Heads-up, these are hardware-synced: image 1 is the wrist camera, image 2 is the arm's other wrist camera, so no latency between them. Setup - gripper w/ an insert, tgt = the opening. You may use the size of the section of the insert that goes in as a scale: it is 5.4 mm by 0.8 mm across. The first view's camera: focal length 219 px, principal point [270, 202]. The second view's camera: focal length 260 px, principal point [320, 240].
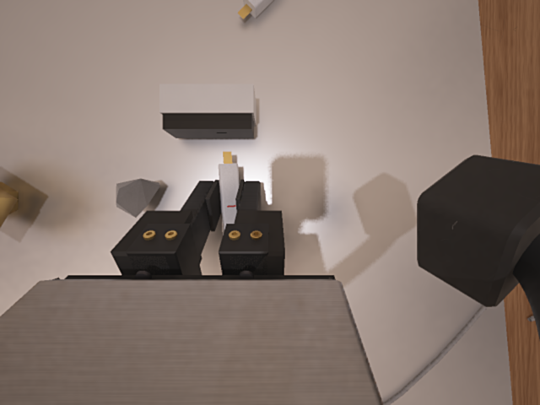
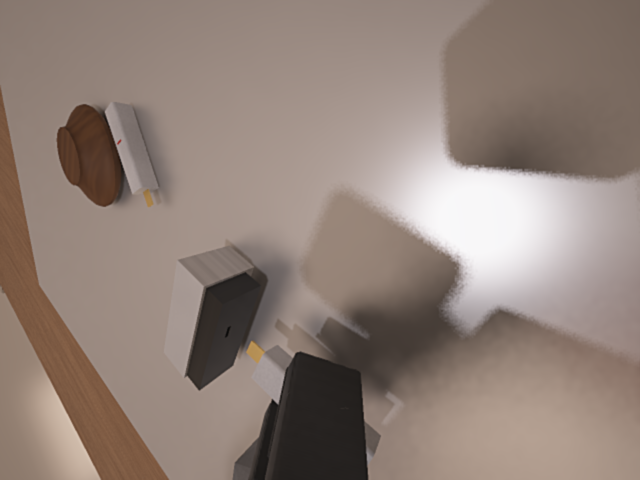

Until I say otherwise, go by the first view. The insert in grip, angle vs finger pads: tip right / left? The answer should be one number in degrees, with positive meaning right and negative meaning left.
-4

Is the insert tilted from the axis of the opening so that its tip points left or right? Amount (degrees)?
4 degrees left

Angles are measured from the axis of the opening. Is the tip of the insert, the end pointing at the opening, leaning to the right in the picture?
No

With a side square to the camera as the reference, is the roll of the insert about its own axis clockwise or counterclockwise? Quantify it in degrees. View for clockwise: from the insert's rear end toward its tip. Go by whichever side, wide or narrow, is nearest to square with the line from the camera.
Can't tell exactly from this view: somewhere between 28 degrees clockwise and 24 degrees counterclockwise. I'd look again from closer, or from another side.

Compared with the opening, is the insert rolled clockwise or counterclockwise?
clockwise

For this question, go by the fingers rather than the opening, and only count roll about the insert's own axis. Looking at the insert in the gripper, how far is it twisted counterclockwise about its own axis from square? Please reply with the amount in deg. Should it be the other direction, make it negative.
-16
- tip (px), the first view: [227, 151]
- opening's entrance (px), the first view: [221, 132]
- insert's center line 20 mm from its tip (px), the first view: [229, 183]
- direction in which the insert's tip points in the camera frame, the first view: [-0.07, -1.00, 0.00]
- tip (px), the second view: [249, 346]
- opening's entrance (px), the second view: [228, 331]
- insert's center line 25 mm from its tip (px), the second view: [299, 393]
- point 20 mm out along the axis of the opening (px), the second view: [262, 367]
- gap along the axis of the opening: 11.7 mm
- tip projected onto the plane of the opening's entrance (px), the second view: [229, 326]
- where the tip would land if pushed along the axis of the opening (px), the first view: [227, 132]
